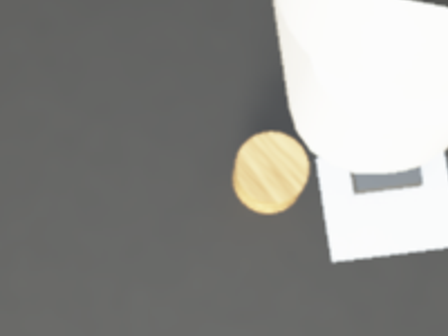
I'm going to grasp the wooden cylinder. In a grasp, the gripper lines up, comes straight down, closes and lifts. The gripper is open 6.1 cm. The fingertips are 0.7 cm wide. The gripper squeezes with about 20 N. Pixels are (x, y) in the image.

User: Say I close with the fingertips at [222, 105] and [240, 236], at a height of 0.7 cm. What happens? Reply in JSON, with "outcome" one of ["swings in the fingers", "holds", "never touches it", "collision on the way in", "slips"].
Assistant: {"outcome": "slips"}
